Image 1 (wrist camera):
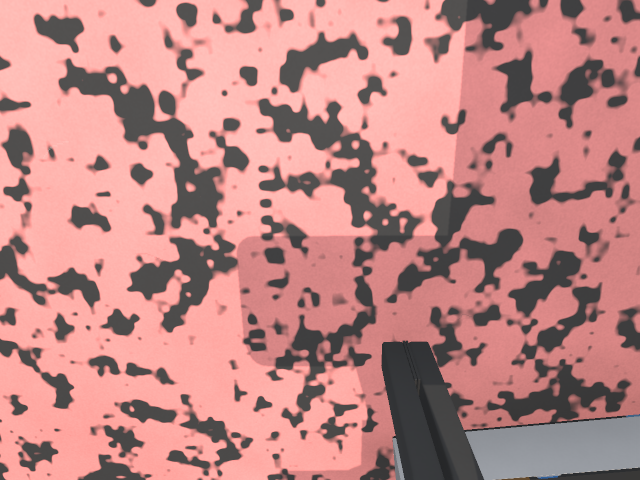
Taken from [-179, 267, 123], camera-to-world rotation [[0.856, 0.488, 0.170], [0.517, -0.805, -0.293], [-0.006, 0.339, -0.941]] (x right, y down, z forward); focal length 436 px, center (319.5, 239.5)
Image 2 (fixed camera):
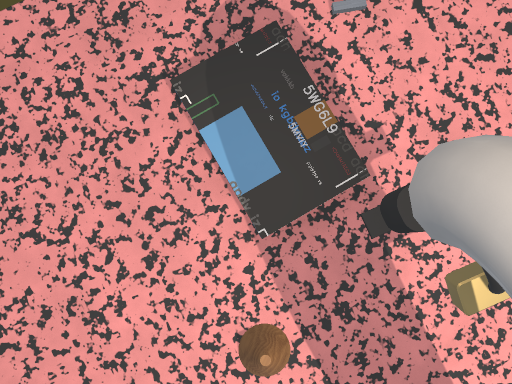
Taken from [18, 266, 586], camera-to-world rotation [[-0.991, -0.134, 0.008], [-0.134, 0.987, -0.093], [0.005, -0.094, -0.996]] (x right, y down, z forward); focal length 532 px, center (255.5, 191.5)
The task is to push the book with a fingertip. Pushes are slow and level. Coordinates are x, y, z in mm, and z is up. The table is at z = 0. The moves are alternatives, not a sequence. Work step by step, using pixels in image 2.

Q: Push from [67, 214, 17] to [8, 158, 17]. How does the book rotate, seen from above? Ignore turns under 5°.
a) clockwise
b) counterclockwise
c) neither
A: Center of mass: [269, 129]
Path: [214, 187] to [276, 144]
Looking along the push, its line passes 19 mm right of the center of mass.
Pushing on the right turns it counterclockwise.
Answer: b

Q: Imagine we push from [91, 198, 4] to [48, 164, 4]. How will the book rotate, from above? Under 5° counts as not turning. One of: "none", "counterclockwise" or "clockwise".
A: Center of mass: [269, 129]
Path: [195, 172] to [239, 147]
Looking along the push, its line passes 1 mm left of the center of mass.
That leaves almost no lever to turn it.
Answer: none

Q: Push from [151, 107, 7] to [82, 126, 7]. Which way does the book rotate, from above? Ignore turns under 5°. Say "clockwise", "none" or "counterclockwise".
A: Center of mass: [269, 129]
Path: [154, 84] to [213, 108]
Looking along the push, its line passes 1 mm right of the center of mass.
The fingertip meets that side 53° from head-on, so it slides along it, and the force ends up left of the center of mass.
That turns it clockwise.
Answer: clockwise

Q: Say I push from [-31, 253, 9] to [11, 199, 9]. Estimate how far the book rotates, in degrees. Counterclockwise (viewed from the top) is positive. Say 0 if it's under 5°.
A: Center of mass: [269, 129]
Path: [300, 236] to [267, 181]
Looking along the push, its line passes 30 mm left of the center of mass.
Pushing on the left turns it clockwise.
Answer: -9
